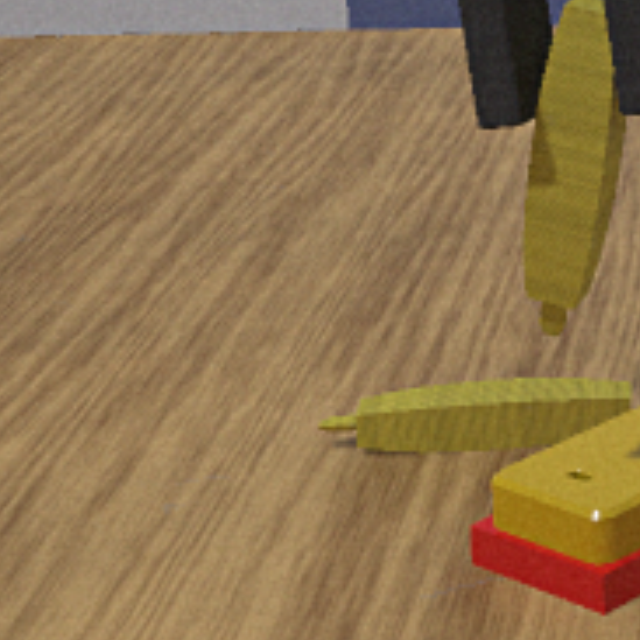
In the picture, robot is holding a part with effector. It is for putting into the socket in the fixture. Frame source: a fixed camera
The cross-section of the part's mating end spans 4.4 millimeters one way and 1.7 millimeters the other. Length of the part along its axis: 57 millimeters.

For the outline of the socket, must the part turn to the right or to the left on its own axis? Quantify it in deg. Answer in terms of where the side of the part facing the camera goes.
Can't tell exactly from this view: probably between 74° left and 15° left. A closer look or another angle would help.
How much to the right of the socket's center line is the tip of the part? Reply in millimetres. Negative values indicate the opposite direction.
-3.5
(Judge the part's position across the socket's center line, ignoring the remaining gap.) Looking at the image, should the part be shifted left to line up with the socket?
No
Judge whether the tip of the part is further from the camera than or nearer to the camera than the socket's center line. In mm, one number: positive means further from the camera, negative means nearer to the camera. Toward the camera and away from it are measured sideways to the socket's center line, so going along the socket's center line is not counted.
-3.4
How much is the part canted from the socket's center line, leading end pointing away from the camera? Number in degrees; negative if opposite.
8
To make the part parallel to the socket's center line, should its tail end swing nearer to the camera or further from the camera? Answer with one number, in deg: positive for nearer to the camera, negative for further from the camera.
-8
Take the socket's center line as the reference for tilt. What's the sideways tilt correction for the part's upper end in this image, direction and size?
Left, 9°
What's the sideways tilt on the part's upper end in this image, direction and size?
Right, 9°
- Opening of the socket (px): [580, 475]
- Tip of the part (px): [552, 334]
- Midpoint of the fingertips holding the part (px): [591, 109]
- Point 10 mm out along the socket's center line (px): [577, 418]
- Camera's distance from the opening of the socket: 38.1 cm
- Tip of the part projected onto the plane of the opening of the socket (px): [558, 486]
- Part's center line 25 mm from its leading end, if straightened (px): [545, 184]
